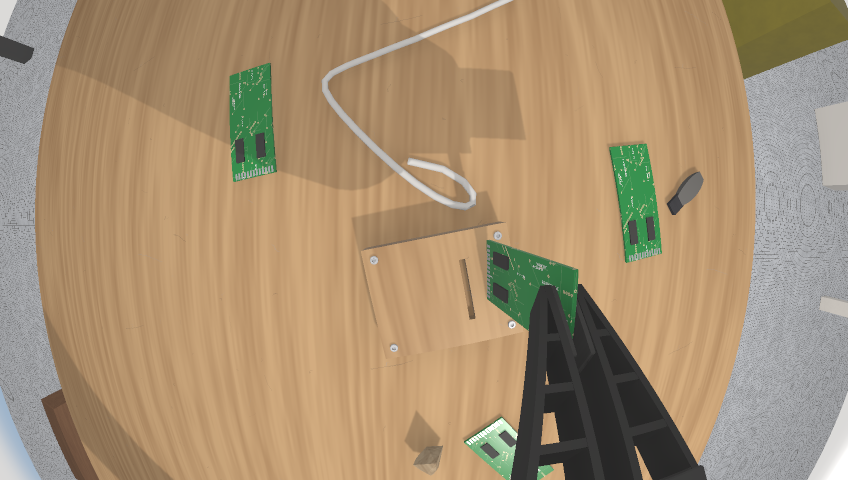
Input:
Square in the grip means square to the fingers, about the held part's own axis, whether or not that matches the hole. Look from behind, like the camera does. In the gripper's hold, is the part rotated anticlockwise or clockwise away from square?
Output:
It's rotated anticlockwise by 2 degrees.

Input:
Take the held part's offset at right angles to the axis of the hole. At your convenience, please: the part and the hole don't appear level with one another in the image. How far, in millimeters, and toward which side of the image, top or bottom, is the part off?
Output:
Toward the top, 9.9 mm

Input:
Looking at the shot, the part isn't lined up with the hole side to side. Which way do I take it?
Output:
Left

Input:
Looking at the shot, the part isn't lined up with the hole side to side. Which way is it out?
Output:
Right

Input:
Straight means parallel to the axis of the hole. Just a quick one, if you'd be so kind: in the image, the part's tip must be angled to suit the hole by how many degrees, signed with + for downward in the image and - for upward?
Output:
+3°

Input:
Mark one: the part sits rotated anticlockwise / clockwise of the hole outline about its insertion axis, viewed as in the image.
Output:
clockwise

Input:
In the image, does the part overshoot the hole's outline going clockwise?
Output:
Yes.

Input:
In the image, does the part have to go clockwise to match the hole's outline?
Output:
No.

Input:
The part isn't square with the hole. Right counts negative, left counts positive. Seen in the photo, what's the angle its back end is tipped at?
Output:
-12°

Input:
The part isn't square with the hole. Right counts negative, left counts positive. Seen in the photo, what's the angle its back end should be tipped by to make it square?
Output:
12°
